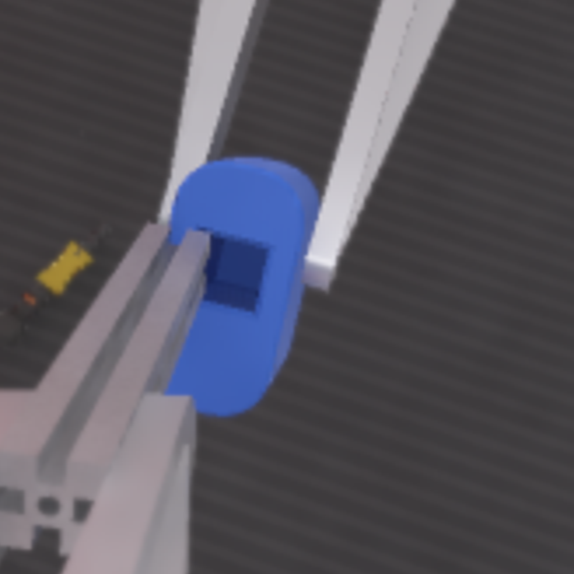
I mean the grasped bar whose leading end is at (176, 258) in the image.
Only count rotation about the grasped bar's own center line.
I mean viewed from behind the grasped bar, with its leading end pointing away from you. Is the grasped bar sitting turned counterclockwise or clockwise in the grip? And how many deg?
8° clockwise

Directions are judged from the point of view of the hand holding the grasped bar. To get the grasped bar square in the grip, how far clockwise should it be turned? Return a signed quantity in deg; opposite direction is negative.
-8
